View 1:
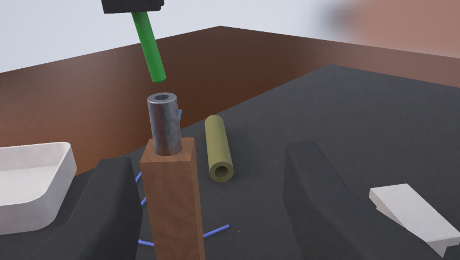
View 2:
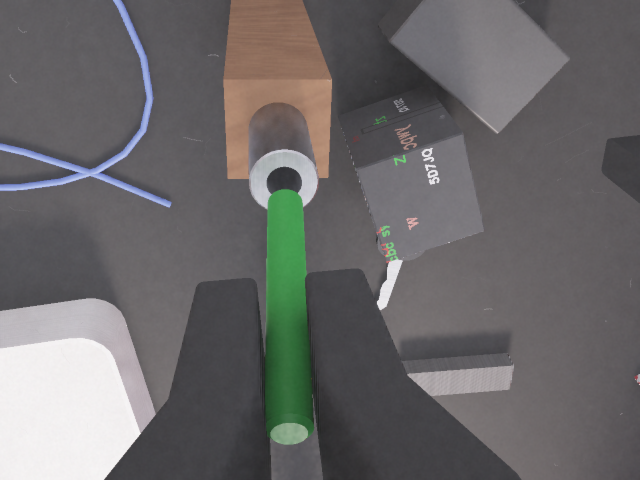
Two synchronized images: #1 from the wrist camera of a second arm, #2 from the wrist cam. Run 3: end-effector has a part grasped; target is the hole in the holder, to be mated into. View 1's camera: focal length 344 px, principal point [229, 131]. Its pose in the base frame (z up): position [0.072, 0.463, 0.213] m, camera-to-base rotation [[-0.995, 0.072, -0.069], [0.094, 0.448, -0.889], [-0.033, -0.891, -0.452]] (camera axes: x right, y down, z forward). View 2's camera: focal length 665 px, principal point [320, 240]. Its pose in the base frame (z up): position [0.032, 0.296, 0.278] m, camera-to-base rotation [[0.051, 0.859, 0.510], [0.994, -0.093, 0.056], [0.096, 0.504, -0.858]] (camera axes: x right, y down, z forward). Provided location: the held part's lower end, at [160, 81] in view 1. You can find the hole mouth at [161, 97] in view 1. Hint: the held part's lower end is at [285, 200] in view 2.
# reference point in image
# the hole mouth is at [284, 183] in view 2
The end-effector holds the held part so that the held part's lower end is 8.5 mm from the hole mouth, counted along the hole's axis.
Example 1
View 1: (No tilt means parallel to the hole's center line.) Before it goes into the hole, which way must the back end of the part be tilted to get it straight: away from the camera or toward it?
The back end must be tilted 4° toward the camera.
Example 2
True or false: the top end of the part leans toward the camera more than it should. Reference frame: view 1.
False
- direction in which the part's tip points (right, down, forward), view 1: [0.21, 0.89, 0.41]
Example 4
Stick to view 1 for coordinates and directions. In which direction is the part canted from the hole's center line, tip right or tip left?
right
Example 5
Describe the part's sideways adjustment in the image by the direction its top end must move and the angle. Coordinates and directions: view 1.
Right, 9°
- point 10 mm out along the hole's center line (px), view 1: [159, 78]
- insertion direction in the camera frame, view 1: [0.03, 0.89, 0.45]
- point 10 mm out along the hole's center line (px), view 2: [286, 204]
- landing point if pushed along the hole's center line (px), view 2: [283, 182]
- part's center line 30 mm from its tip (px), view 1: [141, 19]
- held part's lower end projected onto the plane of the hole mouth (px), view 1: [162, 97]
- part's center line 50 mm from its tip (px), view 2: [288, 411]
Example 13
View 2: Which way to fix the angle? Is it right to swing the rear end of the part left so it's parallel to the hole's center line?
no
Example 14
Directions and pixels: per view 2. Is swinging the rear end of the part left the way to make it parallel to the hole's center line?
no
